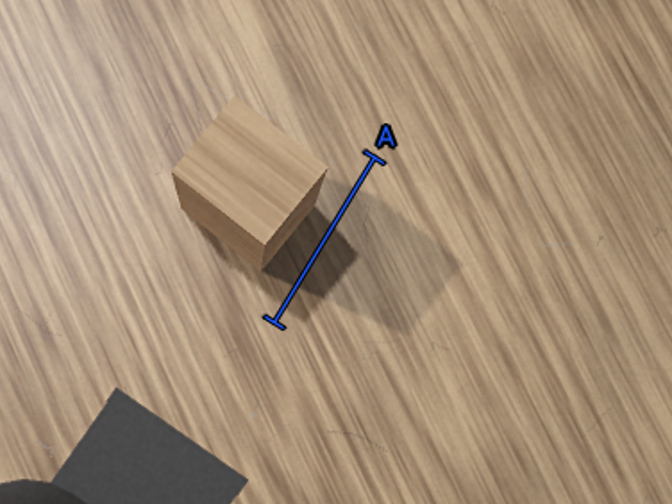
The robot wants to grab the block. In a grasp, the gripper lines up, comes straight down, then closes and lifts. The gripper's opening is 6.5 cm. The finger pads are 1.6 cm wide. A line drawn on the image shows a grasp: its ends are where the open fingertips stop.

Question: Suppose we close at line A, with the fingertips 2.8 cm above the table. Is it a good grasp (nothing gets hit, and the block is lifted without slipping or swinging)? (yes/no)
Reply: no
